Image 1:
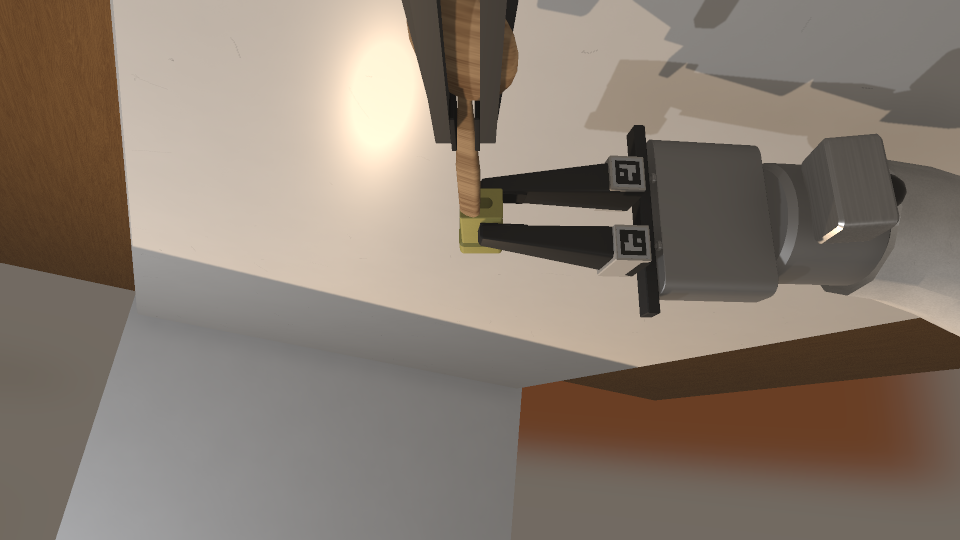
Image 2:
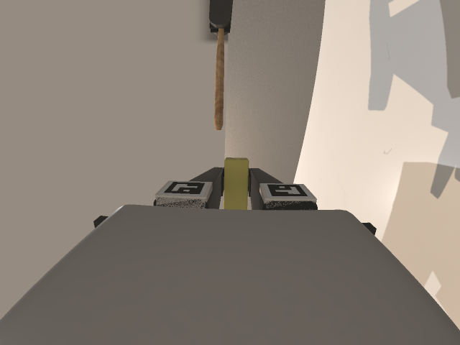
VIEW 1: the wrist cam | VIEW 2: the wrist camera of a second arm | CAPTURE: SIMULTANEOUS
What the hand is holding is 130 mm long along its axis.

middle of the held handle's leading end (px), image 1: [470, 213]
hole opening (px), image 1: [481, 202]
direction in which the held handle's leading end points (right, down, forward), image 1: [0.00, 0.27, 0.96]
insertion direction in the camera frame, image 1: [0.00, 0.27, 0.96]
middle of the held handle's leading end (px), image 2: [218, 130]
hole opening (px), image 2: [236, 158]
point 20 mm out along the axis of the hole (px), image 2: [237, 127]
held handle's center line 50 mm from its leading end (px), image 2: [220, 58]
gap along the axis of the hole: 18.3 mm
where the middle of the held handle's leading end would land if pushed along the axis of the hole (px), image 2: [218, 157]
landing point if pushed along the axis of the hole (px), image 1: [470, 228]

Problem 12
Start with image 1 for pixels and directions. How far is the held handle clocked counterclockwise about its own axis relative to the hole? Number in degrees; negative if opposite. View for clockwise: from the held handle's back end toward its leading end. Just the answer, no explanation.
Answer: -19

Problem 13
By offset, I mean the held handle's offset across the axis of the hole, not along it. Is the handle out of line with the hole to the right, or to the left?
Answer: left

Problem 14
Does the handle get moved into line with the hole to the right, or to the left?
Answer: right

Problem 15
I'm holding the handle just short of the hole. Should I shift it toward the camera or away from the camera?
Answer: I should shift it away from the camera.

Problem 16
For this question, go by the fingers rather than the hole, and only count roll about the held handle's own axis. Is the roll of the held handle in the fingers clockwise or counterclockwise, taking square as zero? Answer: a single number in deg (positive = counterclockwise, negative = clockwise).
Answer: -19
